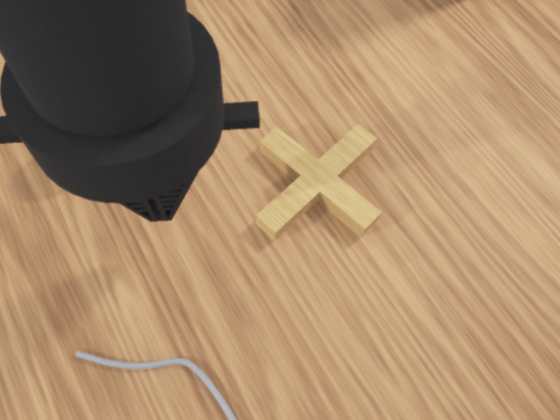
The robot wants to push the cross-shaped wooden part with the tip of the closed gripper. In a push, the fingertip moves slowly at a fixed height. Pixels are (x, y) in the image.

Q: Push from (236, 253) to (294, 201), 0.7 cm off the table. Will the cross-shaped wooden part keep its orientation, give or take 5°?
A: Yes.
